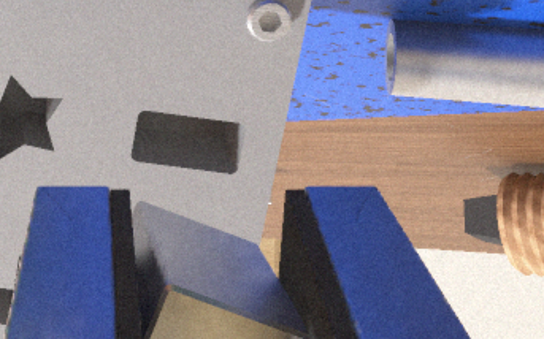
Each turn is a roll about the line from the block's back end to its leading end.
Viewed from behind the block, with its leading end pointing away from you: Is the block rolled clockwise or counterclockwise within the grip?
Clockwise
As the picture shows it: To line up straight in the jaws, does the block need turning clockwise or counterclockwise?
Counterclockwise
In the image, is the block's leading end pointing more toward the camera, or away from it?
Away
